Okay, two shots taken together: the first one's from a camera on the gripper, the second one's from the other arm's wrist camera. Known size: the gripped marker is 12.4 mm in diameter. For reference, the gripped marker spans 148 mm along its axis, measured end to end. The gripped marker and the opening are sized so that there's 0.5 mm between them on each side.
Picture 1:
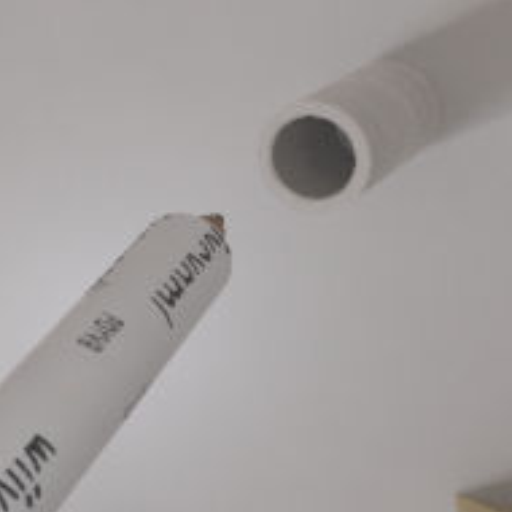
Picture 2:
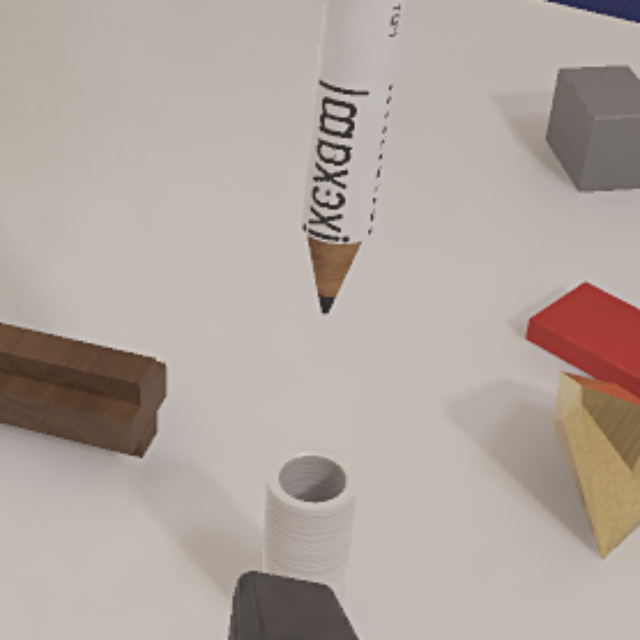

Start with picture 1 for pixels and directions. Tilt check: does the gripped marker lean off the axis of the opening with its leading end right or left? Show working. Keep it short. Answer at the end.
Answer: Leading end at (218, 218)
50 mm back along its center line: (102, 355)
If it were straight, that would be at (54, 321)
The difference has a component of 48.1 px right
At about 8.2 px/mm, that's 48.1 / 8.2 = 5.9 mm
Its tail end leans asin(5.9 / 50) = 7° that way, so its leading end points left
Answer: left
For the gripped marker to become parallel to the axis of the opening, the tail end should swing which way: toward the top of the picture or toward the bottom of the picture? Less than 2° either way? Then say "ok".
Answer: up
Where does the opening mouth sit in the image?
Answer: (312, 158)
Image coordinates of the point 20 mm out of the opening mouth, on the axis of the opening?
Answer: (267, 186)
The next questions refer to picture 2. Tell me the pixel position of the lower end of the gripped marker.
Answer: (324, 312)
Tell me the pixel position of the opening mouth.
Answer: (312, 476)
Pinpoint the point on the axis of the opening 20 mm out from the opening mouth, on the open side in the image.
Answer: (318, 399)
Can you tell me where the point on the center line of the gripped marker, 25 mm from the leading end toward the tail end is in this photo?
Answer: (341, 183)
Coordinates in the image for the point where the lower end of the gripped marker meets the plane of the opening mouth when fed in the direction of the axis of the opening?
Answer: (312, 475)
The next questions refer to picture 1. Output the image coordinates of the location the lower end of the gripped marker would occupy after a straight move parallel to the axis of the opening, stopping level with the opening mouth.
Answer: (313, 158)
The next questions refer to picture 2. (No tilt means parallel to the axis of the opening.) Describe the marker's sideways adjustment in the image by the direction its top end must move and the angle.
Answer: Left, 3°
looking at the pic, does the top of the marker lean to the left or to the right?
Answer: right
